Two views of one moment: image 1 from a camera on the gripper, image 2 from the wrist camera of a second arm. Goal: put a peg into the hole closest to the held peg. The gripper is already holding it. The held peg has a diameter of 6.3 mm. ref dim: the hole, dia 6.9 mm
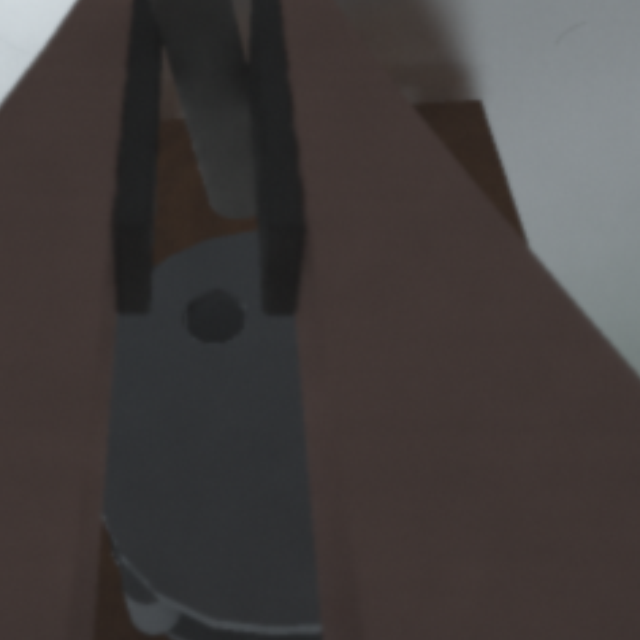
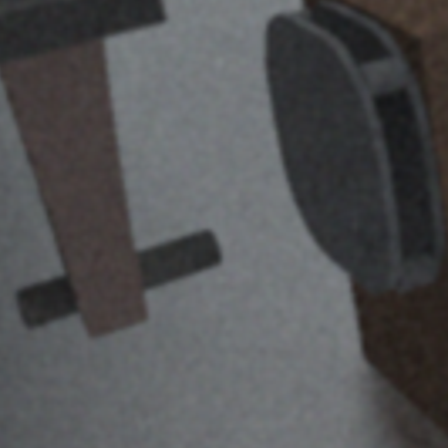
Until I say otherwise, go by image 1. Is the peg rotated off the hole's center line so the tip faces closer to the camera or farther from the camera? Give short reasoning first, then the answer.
If it were straight, the peg would be seen about 44° from end-on
It's seen about 42° from end-on
Its tail end leans 44 - 42 = 2° closer to the camera, so its tip points farther from the camera
Answer: farther

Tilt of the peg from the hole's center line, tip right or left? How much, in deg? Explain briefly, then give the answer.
Tip at [242, 193]
20 mm back along its center line: [199, 31]
If it were straight, that would be at [227, 22]
The difference has a component of 28.9 px left
At about 12.31 px/mm, that's 28.9 / 12.31 = 2.3 mm
Its tail end leans asin(2.3 / 20) = 7° that way, so its tip points right
Answer: 7 degrees right

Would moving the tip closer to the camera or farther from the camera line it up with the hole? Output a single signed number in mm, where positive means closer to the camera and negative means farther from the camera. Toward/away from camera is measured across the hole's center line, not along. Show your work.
Image 1: tip at [242, 193], hole at [214, 316]
Image 2: tip at [212, 247], hole at [363, 232]
Let g be the gap along the axis, d the offset away from image 1's camera, and s the offset to the right in image 1
s ≈ 4.0 mm
In image 1 it looks 10.8 mm out along the axis: 0.61 g + 0.79 d - 0.02 s = 10.8
In image 2 it looks 22.6 mm out along the axis: 0.95 g + 0.11 d + 0.28 s = 22.6
Solving: g = 23.1 mm, d = -4.0 mm
Answer: -4.0

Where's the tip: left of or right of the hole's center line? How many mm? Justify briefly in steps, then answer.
Tip at [242, 193], hole at [214, 316]
Gap along the axis ≈ 23.0 mm
Pushed straight in, it lands at [254, 342]
Its miss has a component of 36.8 px right
Scale that way ≈ 9.2 px/mm
Offset = 36.8 / 9.2 = 4.0 mm
Answer: 4.0 mm right
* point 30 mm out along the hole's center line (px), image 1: [190, 113]
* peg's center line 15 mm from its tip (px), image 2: [119, 278]
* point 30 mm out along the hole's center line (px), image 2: [181, 292]
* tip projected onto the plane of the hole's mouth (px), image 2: [350, 203]

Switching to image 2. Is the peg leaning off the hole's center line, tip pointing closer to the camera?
no

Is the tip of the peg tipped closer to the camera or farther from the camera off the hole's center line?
farther
